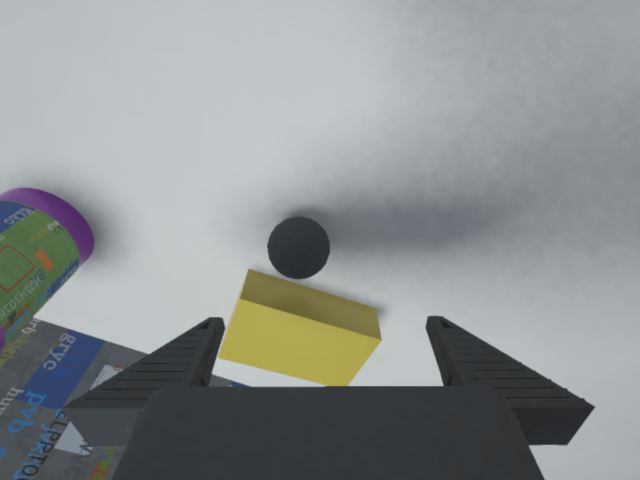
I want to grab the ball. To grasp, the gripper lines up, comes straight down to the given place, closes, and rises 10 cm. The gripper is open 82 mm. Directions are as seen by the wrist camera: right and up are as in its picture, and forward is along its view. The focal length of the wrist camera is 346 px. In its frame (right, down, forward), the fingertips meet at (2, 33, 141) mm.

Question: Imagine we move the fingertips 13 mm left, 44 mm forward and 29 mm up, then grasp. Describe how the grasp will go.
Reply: It's held firmly, and lifts cleanly.

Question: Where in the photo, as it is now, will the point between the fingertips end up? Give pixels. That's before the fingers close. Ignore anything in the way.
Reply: (298, 248)

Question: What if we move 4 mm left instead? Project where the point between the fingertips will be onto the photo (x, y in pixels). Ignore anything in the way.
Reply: (315, 322)

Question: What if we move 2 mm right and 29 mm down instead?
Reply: (330, 394)

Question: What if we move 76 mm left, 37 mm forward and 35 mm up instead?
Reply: (175, 237)
